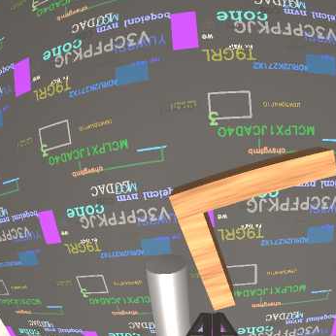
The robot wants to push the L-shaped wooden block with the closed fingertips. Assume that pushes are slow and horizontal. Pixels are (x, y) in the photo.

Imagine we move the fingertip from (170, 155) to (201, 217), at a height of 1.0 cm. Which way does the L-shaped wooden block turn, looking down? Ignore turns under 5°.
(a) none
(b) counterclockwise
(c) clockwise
b
